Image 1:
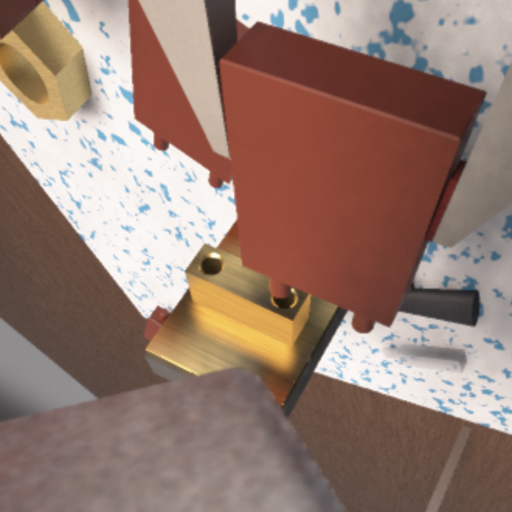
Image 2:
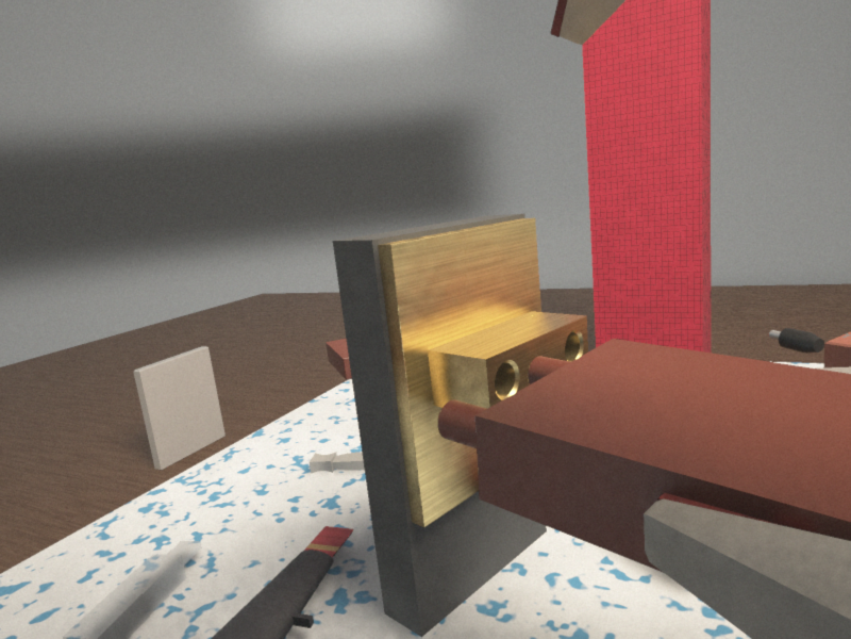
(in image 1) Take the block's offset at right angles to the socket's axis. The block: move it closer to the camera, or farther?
Farther
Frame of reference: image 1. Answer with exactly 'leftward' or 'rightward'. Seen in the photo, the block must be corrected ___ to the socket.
leftward
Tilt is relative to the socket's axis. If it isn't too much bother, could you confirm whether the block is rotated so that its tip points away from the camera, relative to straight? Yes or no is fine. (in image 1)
No
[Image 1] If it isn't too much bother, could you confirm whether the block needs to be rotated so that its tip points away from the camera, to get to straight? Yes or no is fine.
Yes
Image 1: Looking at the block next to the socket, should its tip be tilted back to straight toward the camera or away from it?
Its tip should be tilted back away from the camera.
